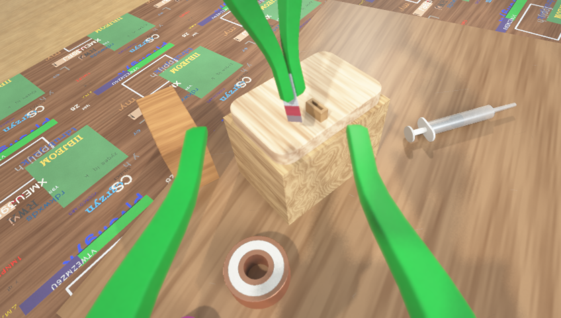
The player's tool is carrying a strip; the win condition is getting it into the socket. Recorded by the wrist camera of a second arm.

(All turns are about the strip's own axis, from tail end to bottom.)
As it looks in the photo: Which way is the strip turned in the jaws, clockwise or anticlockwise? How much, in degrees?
Anticlockwise, 28°
